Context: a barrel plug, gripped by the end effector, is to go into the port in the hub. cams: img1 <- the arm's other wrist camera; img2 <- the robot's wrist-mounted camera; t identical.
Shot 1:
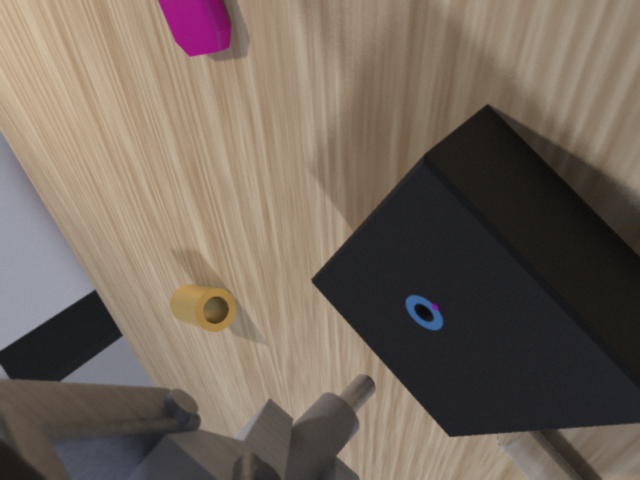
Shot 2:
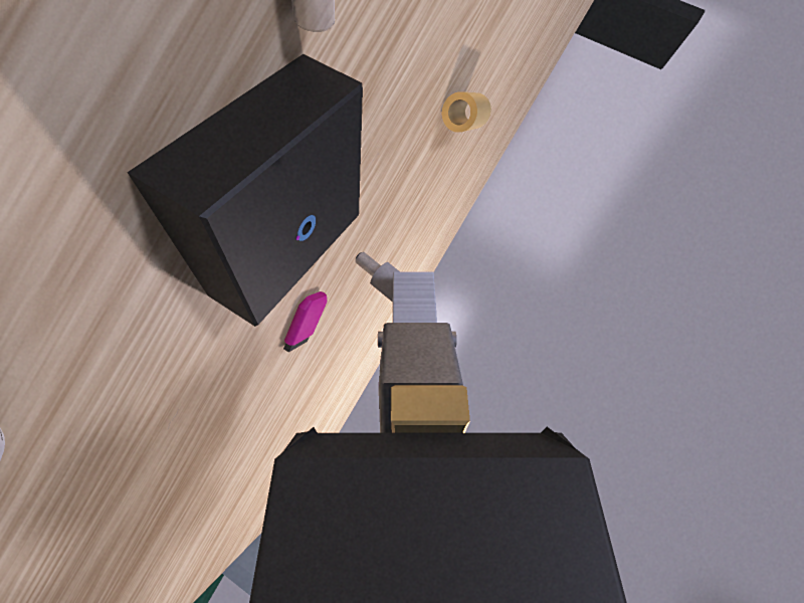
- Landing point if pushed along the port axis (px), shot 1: x=426, y=316
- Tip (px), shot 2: x=358, y=256
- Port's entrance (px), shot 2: x=306, y=228

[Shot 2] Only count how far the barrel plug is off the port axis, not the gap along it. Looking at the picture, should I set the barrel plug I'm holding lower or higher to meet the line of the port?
lower
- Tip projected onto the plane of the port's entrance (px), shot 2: x=306, y=226
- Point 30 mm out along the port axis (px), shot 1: x=351, y=392
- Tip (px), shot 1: x=368, y=381
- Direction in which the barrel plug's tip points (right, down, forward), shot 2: [-0.76, -0.62, 0.19]
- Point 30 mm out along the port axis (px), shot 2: x=368, y=264

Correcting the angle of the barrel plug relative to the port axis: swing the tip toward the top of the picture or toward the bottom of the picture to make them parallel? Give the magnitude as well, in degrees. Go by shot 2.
8.4° down

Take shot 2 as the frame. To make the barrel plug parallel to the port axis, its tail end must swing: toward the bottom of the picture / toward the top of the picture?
Up
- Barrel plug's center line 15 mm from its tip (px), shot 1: x=328, y=424

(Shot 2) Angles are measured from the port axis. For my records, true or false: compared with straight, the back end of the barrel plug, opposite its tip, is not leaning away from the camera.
True

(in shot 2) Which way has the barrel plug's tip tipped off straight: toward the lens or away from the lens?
Away from the lens, by 2.3°.
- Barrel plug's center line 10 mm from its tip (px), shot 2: x=377, y=271
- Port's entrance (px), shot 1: x=423, y=312

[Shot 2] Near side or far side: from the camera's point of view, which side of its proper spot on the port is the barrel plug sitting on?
Near side

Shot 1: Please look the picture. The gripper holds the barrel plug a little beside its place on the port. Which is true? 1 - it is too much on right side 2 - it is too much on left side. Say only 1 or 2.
1

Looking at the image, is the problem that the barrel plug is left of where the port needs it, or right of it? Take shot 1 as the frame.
It's right of it.
